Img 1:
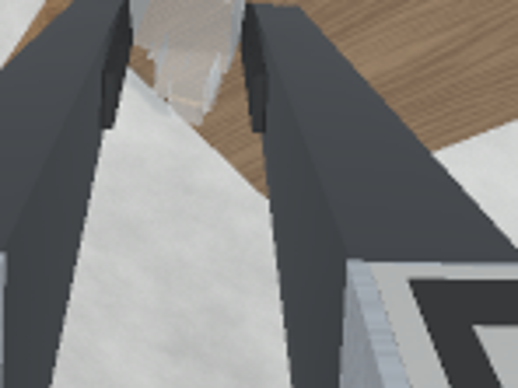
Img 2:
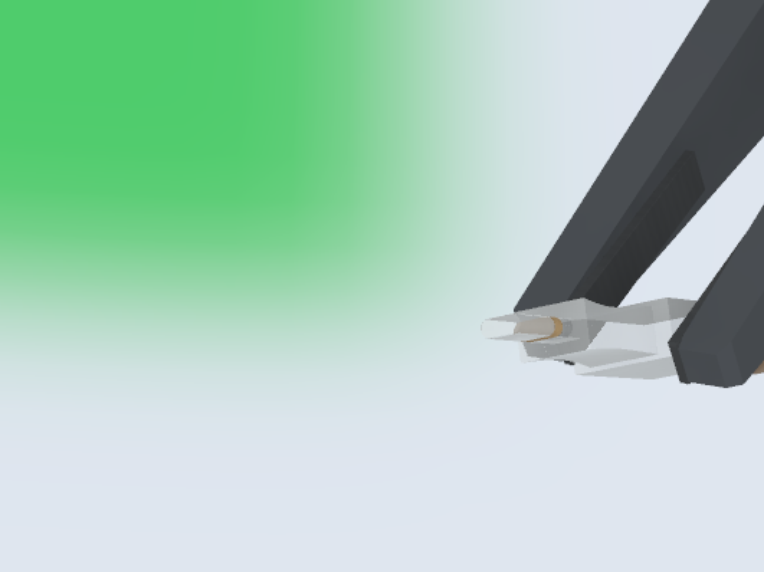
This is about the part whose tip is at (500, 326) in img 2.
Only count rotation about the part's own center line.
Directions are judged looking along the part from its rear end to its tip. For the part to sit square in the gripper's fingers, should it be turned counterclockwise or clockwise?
counterclockwise

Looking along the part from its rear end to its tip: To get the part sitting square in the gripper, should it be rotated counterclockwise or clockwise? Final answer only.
counterclockwise

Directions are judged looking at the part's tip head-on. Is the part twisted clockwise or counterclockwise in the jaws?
counterclockwise
